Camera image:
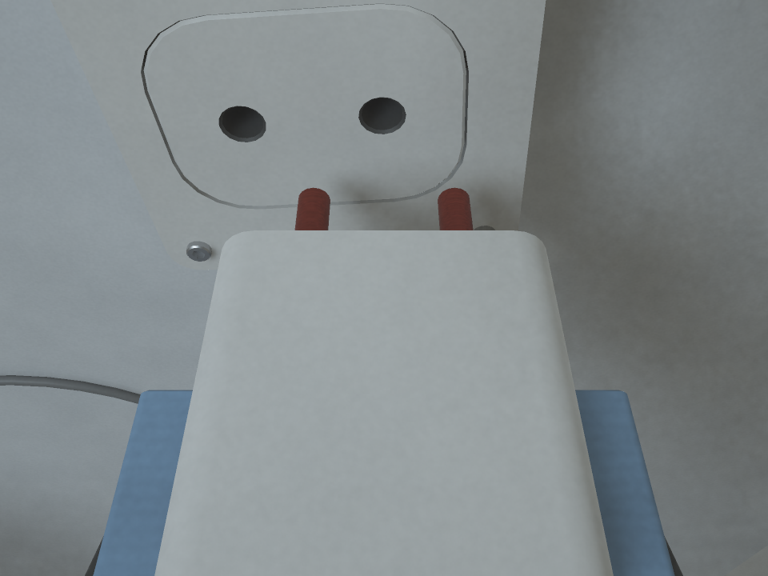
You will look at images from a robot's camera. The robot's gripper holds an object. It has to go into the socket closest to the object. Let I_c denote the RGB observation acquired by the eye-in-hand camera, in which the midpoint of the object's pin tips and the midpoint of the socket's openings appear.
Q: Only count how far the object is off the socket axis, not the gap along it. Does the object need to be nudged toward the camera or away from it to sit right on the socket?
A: Toward it
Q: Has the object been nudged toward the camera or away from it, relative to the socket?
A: Away from it
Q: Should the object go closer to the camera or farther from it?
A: Closer
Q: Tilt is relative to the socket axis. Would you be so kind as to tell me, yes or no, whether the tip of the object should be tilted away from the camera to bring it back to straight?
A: No
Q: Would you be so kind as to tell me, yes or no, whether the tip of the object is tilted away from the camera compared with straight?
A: Yes
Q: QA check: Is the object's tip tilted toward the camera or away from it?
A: The tip is tilted 6° away from the camera.
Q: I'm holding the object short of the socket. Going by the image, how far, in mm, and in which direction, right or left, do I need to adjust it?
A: 9.9 mm, left
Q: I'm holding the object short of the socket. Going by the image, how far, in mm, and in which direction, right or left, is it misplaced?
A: 9.9 mm, right
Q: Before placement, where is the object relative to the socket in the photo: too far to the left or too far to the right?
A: It's too far to the right.
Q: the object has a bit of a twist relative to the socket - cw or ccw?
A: cw
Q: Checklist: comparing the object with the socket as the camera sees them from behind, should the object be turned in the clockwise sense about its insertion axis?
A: No
